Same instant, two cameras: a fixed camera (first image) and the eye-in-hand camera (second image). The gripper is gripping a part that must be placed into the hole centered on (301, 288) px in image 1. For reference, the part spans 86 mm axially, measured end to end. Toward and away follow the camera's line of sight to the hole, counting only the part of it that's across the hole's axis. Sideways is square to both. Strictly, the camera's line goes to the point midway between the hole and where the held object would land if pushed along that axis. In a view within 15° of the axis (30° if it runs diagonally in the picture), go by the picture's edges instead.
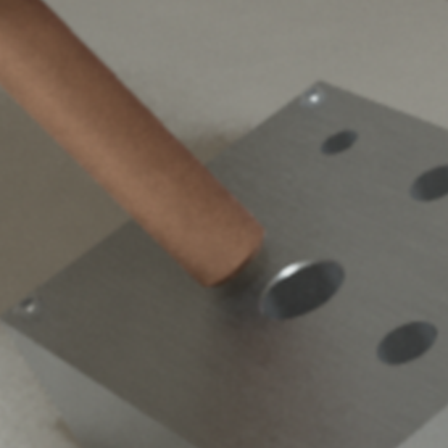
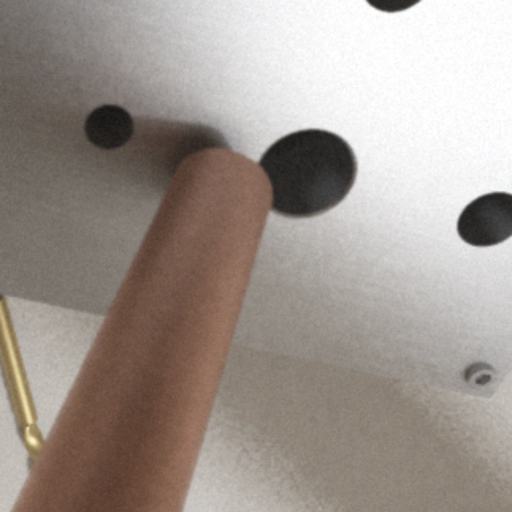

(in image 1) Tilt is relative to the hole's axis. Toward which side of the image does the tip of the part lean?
Right
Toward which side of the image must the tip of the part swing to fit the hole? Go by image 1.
Left
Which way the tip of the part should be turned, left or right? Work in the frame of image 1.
It should be turned to the left.
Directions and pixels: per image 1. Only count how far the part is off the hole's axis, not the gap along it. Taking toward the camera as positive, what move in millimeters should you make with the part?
12.2 mm
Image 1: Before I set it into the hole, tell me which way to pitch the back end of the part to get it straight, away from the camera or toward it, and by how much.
Toward the camera by 14.4°
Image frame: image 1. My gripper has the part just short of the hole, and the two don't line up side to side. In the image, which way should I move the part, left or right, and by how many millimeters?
Right, 8.0 mm
